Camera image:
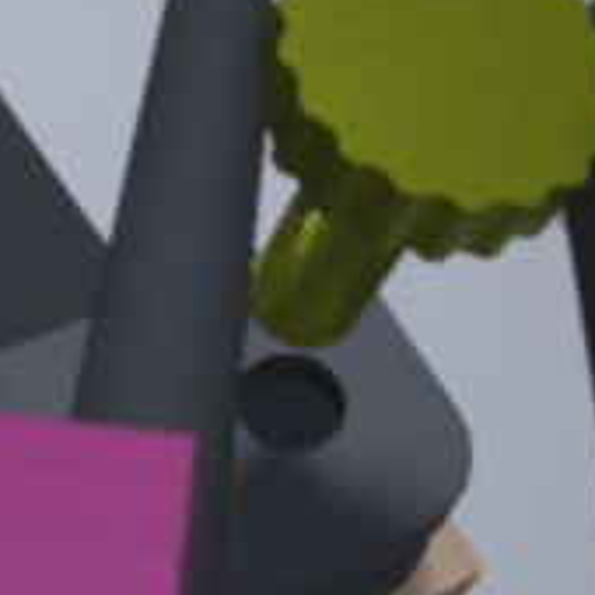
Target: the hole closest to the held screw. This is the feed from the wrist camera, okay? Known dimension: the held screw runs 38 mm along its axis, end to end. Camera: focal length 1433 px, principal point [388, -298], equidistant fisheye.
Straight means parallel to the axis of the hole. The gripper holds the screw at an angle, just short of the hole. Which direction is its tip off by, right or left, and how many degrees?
Left, 9 degrees
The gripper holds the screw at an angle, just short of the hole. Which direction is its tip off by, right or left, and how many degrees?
Left, 9 degrees
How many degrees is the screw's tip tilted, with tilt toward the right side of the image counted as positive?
-9°
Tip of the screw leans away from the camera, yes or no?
No
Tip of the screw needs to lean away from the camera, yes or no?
Yes
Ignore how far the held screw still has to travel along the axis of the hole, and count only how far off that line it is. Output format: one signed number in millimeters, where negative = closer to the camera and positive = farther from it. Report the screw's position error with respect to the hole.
-0.9
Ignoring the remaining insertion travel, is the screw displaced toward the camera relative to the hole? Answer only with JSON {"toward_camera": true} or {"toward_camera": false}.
{"toward_camera": true}
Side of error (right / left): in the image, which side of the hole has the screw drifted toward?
Left
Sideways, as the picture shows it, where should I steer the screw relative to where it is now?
Further right
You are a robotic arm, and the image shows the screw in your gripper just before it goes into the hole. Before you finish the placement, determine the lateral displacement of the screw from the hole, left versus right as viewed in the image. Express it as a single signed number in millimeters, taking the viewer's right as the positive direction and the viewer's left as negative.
-1.4 mm
